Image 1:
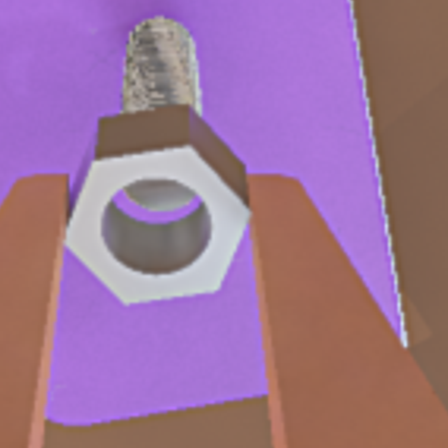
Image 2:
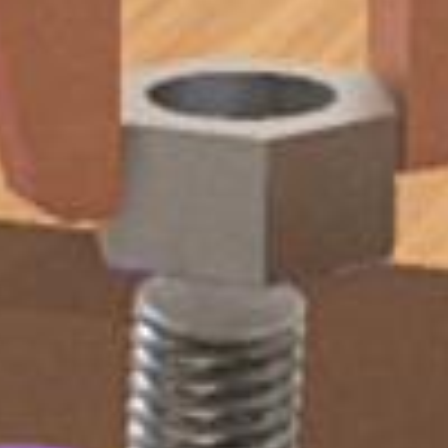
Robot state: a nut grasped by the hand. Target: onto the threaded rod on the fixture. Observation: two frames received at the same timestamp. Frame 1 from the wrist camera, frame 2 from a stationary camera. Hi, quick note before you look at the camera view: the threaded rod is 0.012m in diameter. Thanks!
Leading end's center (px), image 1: [157, 177]
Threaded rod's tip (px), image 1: [161, 170]
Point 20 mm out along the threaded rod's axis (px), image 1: [162, 249]
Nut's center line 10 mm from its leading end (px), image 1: [156, 226]
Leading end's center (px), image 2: [240, 241]
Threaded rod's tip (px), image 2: [221, 297]
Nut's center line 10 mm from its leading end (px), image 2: [241, 97]
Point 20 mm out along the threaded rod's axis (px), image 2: [238, 22]
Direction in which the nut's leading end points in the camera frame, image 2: [-0.01, 0.94, 0.33]
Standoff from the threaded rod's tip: 5 mm
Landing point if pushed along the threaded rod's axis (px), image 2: [236, 303]
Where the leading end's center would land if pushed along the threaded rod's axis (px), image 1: [157, 161]
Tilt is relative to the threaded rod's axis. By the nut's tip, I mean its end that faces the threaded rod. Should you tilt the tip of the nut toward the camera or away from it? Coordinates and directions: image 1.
away
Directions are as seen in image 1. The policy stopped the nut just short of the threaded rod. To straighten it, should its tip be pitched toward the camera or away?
Its tip should be pitched away from the camera.
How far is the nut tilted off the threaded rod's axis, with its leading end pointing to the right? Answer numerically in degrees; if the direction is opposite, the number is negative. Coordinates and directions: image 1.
1
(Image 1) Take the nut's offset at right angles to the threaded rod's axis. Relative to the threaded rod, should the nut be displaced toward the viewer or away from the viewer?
Away from the viewer
